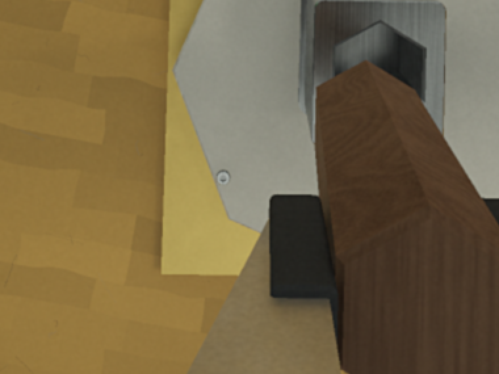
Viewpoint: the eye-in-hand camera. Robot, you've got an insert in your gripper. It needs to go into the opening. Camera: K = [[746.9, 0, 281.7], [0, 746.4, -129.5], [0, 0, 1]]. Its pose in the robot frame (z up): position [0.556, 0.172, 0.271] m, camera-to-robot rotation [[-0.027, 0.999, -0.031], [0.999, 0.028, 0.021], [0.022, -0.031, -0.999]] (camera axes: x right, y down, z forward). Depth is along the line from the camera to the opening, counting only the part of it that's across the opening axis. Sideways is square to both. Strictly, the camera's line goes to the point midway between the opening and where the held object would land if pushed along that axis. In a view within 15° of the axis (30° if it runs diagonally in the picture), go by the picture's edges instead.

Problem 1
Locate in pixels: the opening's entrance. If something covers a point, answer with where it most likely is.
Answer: x=379, y=74
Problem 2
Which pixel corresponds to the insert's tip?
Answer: x=364, y=115
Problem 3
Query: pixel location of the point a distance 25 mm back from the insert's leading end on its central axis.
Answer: x=375, y=151
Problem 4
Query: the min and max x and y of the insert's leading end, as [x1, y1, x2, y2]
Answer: [319, 67, 409, 164]
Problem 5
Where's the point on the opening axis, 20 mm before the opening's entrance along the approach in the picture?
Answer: x=390, y=92
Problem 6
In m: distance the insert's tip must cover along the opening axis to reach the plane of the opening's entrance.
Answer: 0.0334 m
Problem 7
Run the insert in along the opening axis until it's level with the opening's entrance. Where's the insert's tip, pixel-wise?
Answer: x=348, y=81
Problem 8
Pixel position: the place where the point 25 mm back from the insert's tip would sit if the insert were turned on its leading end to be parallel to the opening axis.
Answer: x=379, y=151
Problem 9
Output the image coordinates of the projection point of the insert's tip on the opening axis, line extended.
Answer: x=399, y=107
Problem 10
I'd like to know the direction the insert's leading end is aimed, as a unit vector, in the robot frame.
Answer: [0.00, 0.04, -1.00]
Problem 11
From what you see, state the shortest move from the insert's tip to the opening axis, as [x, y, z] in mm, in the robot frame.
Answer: [-2.2, 8.7, 0.0]
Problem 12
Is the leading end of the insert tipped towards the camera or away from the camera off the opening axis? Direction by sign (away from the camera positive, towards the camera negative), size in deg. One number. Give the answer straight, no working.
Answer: +1
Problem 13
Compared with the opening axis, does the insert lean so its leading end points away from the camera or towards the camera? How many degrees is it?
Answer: 1° away
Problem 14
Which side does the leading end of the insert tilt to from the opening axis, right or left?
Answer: right
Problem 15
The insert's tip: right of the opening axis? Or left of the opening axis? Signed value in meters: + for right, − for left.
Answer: -0.0087
